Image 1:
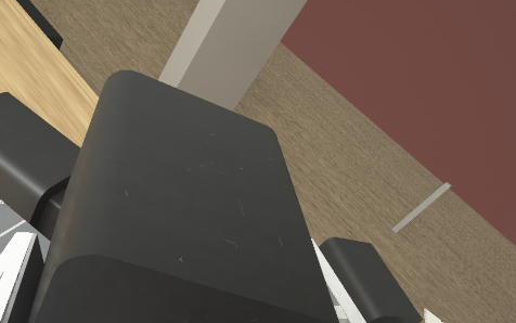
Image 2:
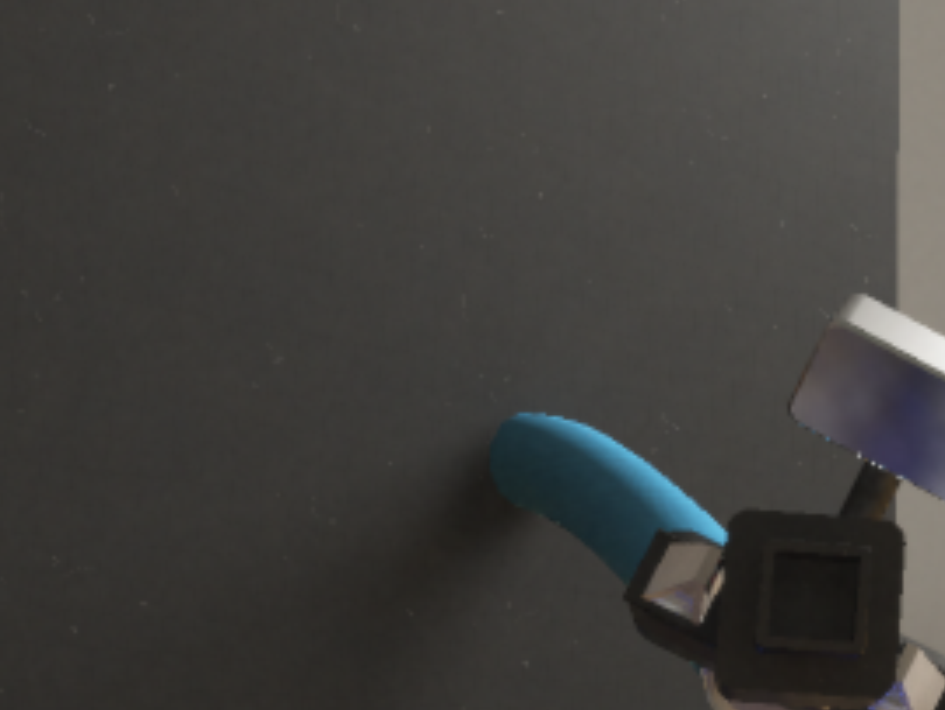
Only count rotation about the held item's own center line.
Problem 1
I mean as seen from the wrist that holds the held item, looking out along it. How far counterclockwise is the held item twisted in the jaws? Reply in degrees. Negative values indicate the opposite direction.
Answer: -22
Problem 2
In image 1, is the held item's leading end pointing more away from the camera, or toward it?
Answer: away
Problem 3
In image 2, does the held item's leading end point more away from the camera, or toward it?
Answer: toward
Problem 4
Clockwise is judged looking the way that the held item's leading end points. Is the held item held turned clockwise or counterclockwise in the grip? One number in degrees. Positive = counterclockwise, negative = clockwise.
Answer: -22
